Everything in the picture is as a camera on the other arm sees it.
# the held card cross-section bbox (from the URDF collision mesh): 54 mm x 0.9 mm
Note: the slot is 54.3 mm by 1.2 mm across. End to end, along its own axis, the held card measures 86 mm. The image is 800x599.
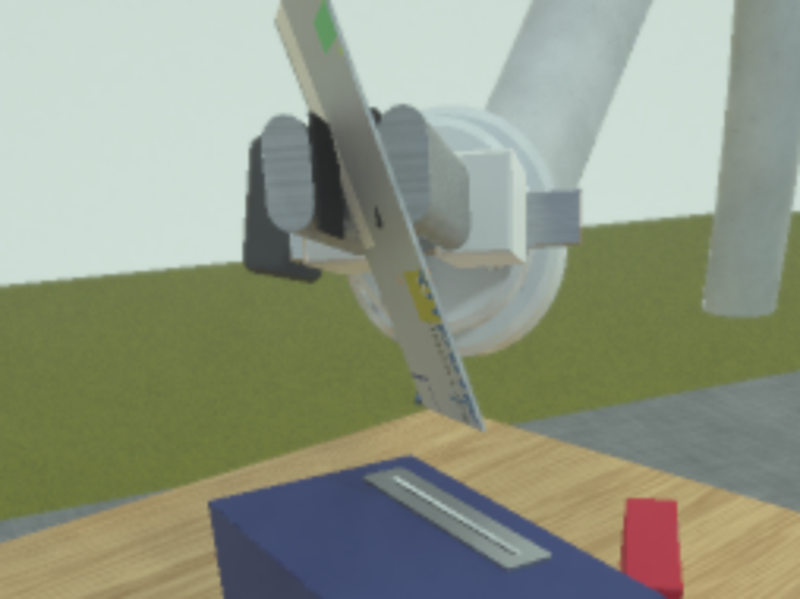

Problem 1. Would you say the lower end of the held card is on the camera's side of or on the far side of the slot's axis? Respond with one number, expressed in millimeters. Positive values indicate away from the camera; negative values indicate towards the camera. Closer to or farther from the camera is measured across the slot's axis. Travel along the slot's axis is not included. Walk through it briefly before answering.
Lower end at (452, 418), slot at (449, 512)
Gap along the axis ≈ 19.6 mm
Pushed straight in, it lands at (453, 499)
Its miss has a component of 13.1 px away from the camera
Scale that way ≈ 1.61 px/mm
Offset = 13.1 / 1.61 = 8.1 mm
=> 8.1
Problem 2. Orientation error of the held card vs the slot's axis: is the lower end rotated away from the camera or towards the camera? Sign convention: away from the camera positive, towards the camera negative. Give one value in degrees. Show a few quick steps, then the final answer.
If it were straight, the held card would be seen about 73° from end-on
It's seen about 79° from end-on
Its top leans 79 - 73 = 6° away from the camera, so its lower end points towards the camera
=> -6
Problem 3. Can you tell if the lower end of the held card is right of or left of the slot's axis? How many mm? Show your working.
Lower end at (452, 418), slot at (449, 512)
Gap along the axis ≈ 19.6 mm
Pushed straight in, it lands at (453, 499)
Its miss has a component of 3.9 px right
Scale that way ≈ 4.13 px/mm
Offset = 3.9 / 4.13 = 0.9 mm
=> Right, 0.9 mm
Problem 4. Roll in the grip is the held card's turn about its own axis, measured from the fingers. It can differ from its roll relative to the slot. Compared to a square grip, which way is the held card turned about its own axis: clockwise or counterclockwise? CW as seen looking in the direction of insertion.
Counterclockwise
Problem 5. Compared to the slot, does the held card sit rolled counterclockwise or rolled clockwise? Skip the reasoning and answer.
Clockwise
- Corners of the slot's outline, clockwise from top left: (392, 479), (396, 478), (515, 550), (511, 551)
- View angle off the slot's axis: 68°
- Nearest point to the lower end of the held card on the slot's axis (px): (448, 429)
